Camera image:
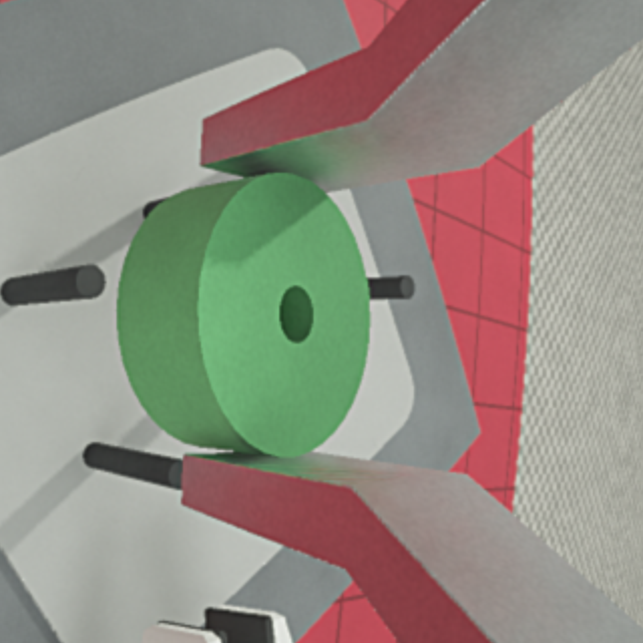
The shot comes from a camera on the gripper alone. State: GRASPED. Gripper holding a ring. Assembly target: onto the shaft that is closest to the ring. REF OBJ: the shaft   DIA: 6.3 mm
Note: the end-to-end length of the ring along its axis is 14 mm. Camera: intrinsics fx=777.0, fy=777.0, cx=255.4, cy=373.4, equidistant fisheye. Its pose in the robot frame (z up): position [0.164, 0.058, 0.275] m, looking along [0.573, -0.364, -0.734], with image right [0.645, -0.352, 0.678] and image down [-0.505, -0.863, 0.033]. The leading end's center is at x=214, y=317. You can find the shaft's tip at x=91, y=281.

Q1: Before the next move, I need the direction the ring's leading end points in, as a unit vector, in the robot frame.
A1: [-0.12, 0.06, -0.99]
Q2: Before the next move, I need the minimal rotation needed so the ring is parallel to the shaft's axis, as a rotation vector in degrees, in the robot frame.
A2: [-3, -7, 0]
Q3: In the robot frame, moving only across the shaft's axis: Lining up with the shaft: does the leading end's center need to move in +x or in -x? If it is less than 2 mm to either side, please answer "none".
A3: +x
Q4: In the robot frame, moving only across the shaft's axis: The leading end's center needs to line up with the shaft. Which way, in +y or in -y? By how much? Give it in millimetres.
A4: 6.2 mm +y
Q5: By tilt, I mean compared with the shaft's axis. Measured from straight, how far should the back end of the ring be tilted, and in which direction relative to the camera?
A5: 8°, toward the camera
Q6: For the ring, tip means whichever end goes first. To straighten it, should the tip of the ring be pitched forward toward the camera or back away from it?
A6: The tip should be pitched back away from the camera.
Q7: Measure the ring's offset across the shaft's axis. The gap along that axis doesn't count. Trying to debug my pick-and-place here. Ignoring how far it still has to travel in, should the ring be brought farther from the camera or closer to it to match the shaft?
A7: Farther
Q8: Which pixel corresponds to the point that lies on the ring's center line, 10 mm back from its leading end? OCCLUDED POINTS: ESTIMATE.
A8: x=269, y=315
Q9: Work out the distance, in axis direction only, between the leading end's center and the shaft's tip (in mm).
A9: 35.2
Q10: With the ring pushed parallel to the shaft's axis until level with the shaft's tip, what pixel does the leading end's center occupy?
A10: x=88, y=322
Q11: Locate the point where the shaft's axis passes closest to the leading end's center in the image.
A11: x=217, y=266
